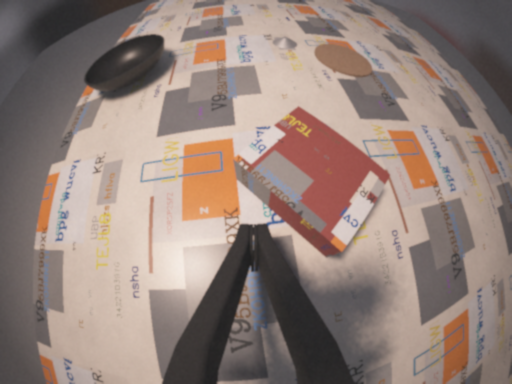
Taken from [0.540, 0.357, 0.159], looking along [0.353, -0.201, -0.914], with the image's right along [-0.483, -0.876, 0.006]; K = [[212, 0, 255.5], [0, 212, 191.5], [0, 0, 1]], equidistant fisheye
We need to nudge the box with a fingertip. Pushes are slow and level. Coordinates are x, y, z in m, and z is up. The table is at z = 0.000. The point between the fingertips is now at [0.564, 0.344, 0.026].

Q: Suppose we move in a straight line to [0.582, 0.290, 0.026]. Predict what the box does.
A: It slides along with almost no turn.

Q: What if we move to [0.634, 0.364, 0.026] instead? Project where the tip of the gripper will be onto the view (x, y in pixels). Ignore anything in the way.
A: [186, 167]

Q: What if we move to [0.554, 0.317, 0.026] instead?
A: [297, 231]
